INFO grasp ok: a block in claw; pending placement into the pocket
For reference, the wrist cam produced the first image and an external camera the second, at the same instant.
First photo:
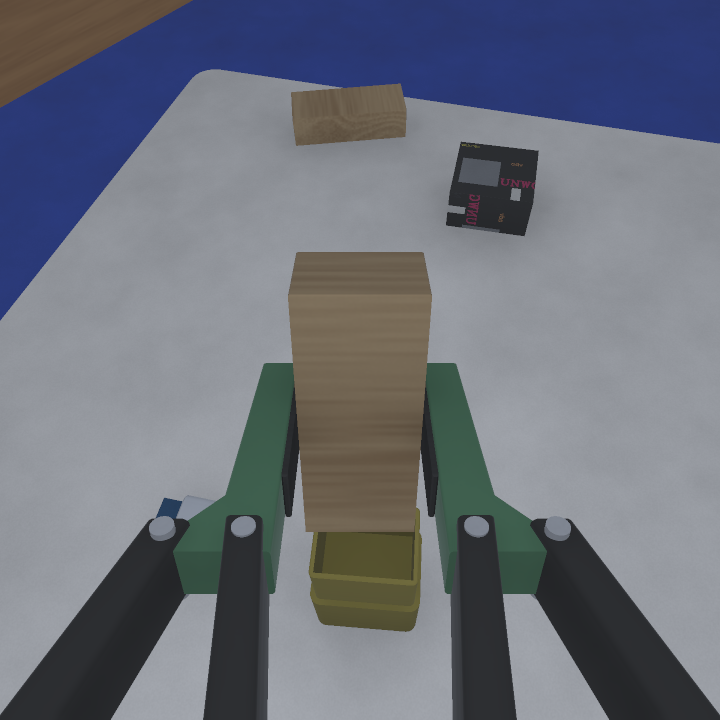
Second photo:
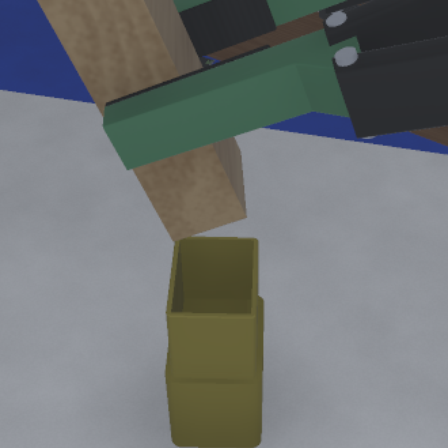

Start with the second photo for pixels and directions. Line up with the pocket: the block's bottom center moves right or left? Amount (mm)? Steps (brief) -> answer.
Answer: Bottom at (208, 196), pocket at (214, 274)
Gap along the axis ≈ 30.6 mm
Pushed straight in, it lands at (211, 277)
Its miss has a component of 2.3 px left
Scale that way ≈ 3.35 px/mm
Offset = 2.3 / 3.35 = 0.7 mm
Answer: 0.7 mm right
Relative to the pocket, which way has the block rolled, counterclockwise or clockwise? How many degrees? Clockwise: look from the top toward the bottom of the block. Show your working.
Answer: Across its bottom, its midline runs from (173, 207) to (244, 184)
Matched to the pocket, that would run from (173, 205) to (244, 186)
So it's rolled about 5° counterclockwise
Answer: 5° counterclockwise
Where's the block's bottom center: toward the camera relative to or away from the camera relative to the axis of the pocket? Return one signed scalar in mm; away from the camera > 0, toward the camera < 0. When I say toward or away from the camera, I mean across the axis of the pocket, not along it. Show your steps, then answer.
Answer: The second photo: bottom at (208, 196), pocket at (214, 274)
The first photo: bottom at (359, 504), pocket at (365, 540)
Let g be the gap along the axis, d the offset away from the second photo's camera, and s the offset to the right in the second photo
s ≈ -0.7 mm
In the second photo it looks 21.6 mm out along the axis: 0.73 g + 0.68 d = 21.6
In the first photo it looks -1.0 mm across the axis (right is positive): 1.0 d - 0.06 s = -1.0
Solving: g = 30.6 mm, d = -1.0 mm
Answer: -1.0
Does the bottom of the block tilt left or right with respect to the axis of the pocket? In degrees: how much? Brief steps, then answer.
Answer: Bottom at (208, 196)
50 mm back along its center line: (129, 38)
If it were straight, that would be at (201, 27)
The difference has a component of 73.5 px left
At about 4.25 px/mm, that's 73.5 / 4.25 = 17.3 mm
Its top leans asin(17.3 / 50) = 20° that way, so its bottom points right
Answer: 20° right
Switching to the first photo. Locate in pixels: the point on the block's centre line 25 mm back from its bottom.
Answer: (359, 440)
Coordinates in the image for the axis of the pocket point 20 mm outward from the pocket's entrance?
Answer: (364, 519)
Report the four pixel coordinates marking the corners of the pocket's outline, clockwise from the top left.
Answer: (321, 504), (415, 511), (413, 580), (313, 572)
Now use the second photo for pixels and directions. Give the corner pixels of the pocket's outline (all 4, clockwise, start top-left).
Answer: (179, 238), (253, 240), (251, 314), (170, 312)
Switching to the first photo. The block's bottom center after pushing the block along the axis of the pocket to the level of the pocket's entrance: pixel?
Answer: (362, 538)
